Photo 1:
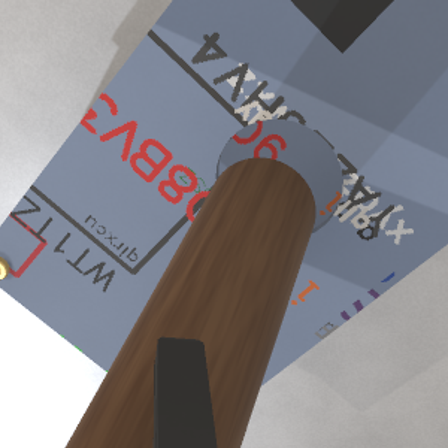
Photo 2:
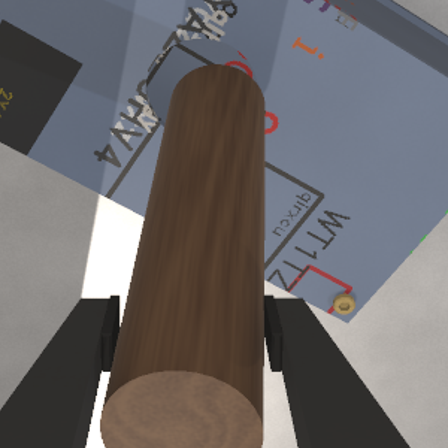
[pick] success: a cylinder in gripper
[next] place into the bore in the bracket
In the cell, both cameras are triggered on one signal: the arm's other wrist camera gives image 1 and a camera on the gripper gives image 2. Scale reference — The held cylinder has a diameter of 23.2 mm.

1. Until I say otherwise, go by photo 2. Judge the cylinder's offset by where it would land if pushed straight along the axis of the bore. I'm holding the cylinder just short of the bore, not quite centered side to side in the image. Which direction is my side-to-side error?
Rightward.
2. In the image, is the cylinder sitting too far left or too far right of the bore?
Right
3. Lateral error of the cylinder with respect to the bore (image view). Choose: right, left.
Right
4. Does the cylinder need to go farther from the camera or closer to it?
Closer to the camera, by 2 mm.
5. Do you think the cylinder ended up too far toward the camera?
No
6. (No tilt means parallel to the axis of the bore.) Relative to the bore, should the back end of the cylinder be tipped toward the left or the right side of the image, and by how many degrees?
Toward the right side, 3 degrees
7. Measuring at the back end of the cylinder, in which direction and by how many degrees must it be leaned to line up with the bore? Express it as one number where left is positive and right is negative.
-3°
